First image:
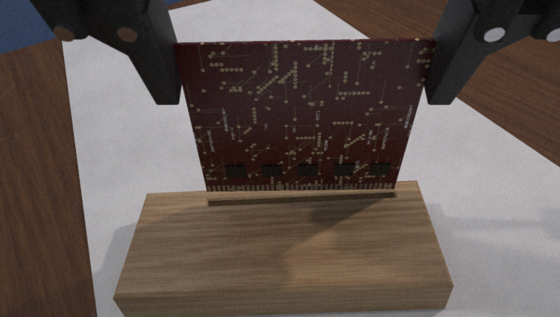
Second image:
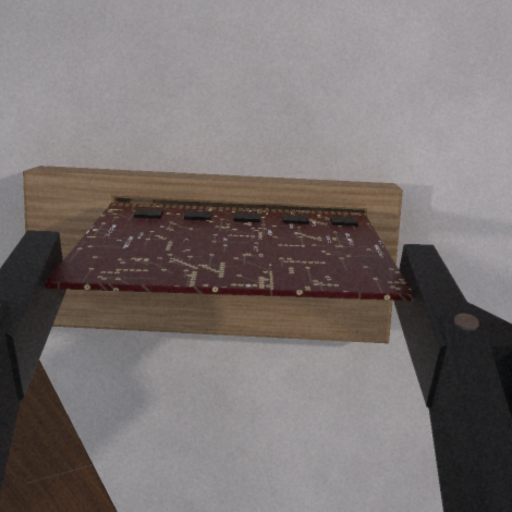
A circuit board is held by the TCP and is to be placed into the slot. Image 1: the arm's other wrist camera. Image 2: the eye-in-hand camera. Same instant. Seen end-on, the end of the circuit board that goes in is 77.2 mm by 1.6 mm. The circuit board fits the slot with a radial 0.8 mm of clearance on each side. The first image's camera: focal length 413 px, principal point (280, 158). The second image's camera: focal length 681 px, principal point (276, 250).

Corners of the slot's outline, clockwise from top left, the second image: (113, 197), (364, 210), (363, 220), (113, 208)
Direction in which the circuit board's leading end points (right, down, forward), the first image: [0.02, 0.69, 0.73]
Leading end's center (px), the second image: (238, 210)
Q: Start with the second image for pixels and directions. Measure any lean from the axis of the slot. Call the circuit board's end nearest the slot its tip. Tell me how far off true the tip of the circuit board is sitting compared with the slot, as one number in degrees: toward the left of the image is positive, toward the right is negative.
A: 3°
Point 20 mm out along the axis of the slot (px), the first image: (298, 163)
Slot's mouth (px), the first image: (300, 198)
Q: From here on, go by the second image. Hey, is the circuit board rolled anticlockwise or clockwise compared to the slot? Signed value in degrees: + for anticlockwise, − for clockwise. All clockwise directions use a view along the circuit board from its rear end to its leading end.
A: 0
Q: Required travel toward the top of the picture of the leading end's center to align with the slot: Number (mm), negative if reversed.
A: -0.6
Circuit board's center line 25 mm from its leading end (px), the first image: (301, 146)
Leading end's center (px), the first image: (300, 189)
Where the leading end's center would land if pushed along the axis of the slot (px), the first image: (300, 197)
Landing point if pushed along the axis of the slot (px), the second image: (239, 207)
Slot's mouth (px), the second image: (238, 209)
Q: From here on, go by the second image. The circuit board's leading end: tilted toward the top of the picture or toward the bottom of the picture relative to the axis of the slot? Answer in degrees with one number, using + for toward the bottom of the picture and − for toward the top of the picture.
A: -5
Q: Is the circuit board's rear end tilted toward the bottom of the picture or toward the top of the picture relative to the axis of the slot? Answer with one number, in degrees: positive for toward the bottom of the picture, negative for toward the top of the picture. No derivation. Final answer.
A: 5
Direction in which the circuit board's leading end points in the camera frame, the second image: [-0.03, -0.31, 0.95]
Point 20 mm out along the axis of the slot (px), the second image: (233, 221)
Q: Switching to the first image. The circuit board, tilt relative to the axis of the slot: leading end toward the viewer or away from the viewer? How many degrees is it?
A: 5° away
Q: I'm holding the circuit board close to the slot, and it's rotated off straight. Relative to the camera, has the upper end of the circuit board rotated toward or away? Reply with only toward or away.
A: toward
